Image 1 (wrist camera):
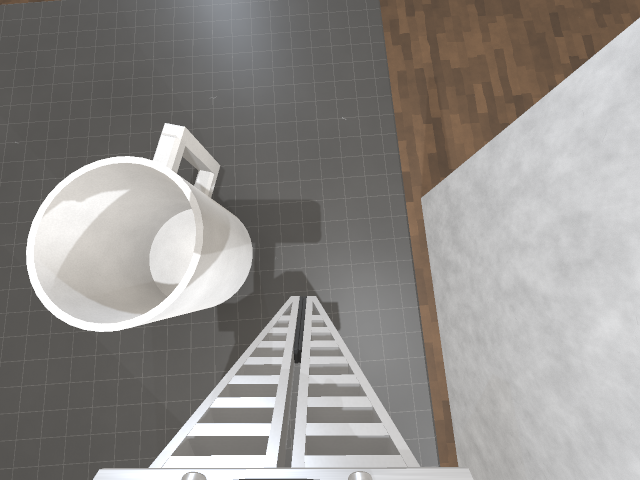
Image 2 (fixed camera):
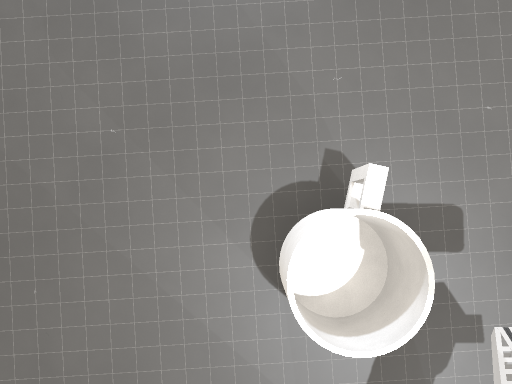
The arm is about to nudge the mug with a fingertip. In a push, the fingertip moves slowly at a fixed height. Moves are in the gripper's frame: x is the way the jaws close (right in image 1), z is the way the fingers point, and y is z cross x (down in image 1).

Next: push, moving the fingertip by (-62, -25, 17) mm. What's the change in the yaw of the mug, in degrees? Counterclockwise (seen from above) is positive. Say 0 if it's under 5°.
0

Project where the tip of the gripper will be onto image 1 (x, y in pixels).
(185, 244)

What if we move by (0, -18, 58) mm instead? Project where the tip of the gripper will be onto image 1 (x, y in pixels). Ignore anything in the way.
(307, 226)

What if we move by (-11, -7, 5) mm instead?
(281, 284)

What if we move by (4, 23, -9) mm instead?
(312, 350)

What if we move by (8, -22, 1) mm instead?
(319, 263)

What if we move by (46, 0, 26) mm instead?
(383, 273)

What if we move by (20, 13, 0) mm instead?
(342, 322)
